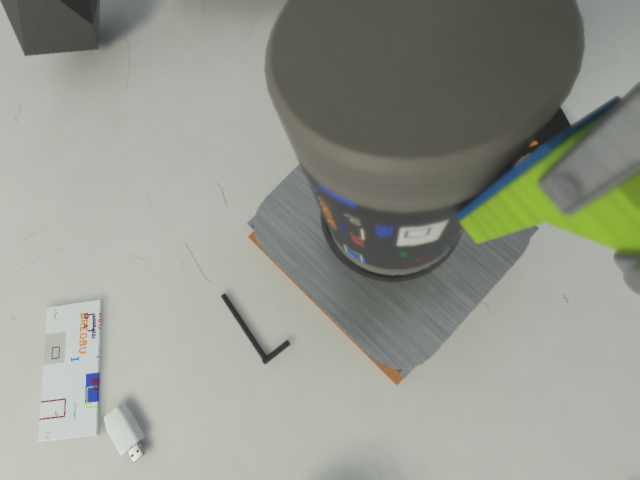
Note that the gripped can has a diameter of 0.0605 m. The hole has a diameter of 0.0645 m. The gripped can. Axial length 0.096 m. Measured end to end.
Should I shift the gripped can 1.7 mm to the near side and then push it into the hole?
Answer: No. That move goes the wrong way. Tilt the gripped can's upper end 4° right and 3° to the near side, pivoting on its lower end. Move the gripped can 1.7 mm to the far side. Then guide it straight in.
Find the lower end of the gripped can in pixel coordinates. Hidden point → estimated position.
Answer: [392, 212]
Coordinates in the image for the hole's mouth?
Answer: [390, 211]
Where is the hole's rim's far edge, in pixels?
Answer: [408, 152]
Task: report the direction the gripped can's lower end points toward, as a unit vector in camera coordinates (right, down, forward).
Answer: [0.17, 0.29, 0.94]
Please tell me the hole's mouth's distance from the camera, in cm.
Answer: 16.1 cm
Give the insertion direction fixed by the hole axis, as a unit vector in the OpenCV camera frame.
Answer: [0.12, 0.22, 0.97]
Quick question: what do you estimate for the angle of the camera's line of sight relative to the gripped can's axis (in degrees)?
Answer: 22°
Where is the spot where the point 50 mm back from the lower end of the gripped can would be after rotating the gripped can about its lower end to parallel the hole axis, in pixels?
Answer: [407, 165]
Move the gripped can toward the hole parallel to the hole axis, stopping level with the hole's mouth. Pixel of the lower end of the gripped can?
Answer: [391, 215]
